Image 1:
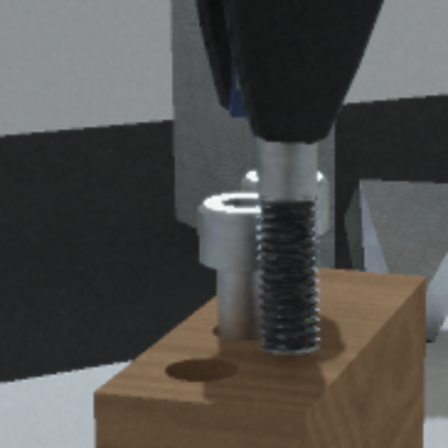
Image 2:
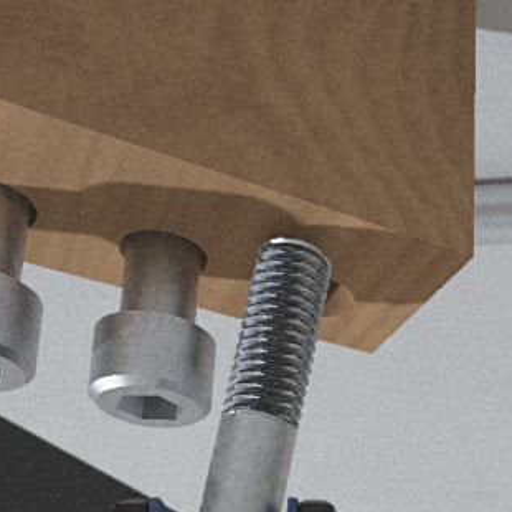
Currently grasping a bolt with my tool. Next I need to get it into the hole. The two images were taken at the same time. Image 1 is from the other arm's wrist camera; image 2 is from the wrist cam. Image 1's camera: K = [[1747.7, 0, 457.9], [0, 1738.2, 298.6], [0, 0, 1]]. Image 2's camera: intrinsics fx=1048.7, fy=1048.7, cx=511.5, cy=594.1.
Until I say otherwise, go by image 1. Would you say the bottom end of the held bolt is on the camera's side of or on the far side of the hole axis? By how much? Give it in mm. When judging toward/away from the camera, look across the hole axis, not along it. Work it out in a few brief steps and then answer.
Image 1: tip at (289, 350), hole at (201, 369)
Image 2: tip at (296, 257), hole at (314, 297)
Let g be the gap along the axis, d the offset away from image 1's camera, and s the offset to the right in image 1
s ≈ 11.3 mm
In image 1 it looks 2.3 mm out along the axis: 0.95 g + 0.32 d - 0.01 s = 2.3
In image 2 it looks -2.2 mm across the axis (right is positive): -1.0 d + 0.01 s = -2.2
Solving: g = 1.8 mm, d = 2.3 mm
Answer: 2.3 mm to the far side
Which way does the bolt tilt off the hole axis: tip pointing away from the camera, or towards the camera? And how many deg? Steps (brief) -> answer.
If it were straight, the bolt would be seen about 72° from end-on
It's seen about 80° from end-on
Its rear end leans 80 - 72 = 8° away from the camera, so its tip points towards the camera
Answer: 8° towards
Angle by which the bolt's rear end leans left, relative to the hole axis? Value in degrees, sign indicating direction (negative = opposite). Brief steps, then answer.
Tip at (289, 350)
20 mm back along its center line: (287, 196)
If it were straight, that would be at (289, 200)
The difference has a component of 0.9 px left
At about 7.92 px/mm, that's 0.9 / 7.92 = 0.1 mm
Its rear end leans asin(0.1 / 20) = 0° that way
Answer: 0
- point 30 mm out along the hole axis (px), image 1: (197, 139)
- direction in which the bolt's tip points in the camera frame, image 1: [0.00, 0.99, 0.15]
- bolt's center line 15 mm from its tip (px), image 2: (268, 383)
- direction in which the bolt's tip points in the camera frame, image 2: [0.14, -0.96, 0.26]
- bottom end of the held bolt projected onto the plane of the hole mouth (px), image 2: (296, 242)
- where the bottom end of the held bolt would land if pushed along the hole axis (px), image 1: (289, 362)
